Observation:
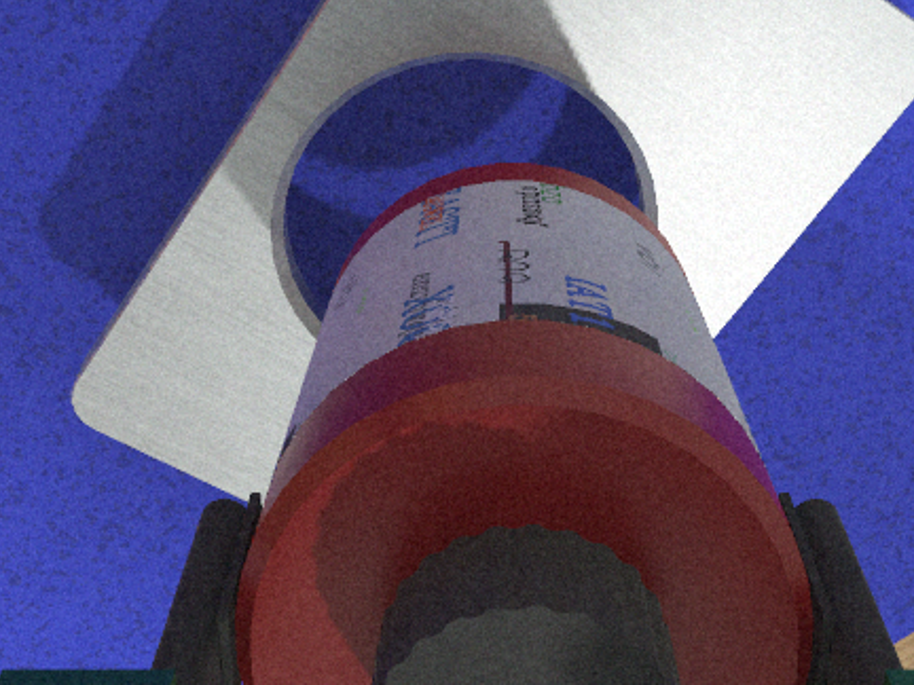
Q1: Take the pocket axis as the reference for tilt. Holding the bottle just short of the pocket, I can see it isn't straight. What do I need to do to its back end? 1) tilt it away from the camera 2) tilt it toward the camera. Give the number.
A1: 1
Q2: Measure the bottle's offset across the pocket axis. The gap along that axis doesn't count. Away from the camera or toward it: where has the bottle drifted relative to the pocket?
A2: Away from it
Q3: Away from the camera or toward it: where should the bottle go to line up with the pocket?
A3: Toward it
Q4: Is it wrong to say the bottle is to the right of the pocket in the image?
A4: No
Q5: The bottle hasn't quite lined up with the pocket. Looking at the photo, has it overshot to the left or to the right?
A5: It has overshot to the right.
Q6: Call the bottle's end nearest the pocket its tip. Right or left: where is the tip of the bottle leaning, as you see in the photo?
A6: right
